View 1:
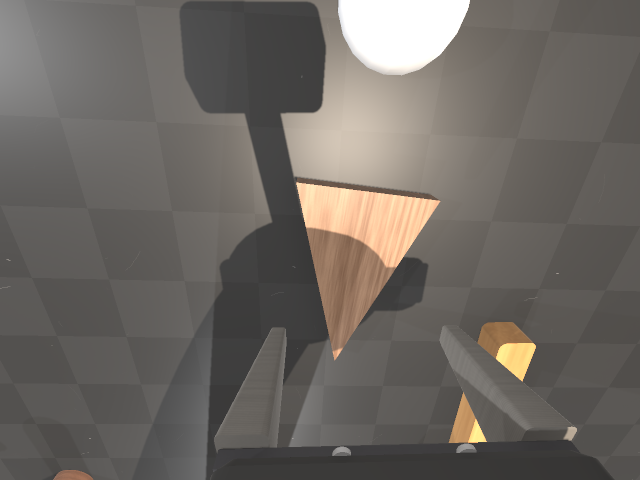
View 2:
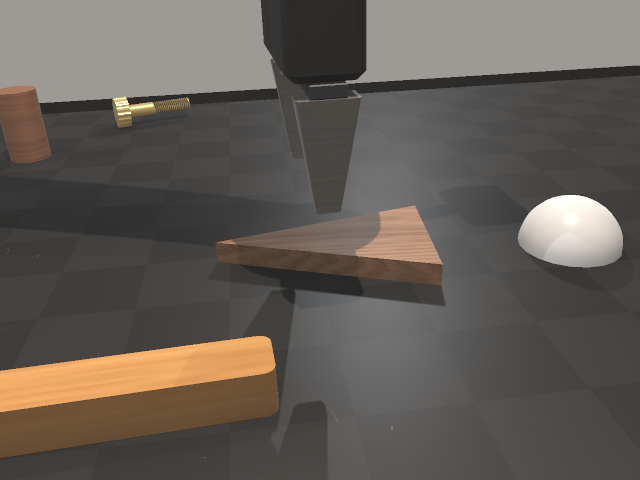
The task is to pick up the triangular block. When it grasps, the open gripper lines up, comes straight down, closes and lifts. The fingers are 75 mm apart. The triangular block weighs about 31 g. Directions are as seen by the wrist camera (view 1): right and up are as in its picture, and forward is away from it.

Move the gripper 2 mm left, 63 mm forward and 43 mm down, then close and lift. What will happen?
The fingers miss it, and close on air.

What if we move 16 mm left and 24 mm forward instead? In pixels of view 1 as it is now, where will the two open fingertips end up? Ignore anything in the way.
[263, 321] and [394, 319]

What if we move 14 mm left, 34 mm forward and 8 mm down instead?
[269, 330] and [393, 328]

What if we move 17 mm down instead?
[286, 371] and [441, 368]

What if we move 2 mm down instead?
[286, 339] and [440, 337]
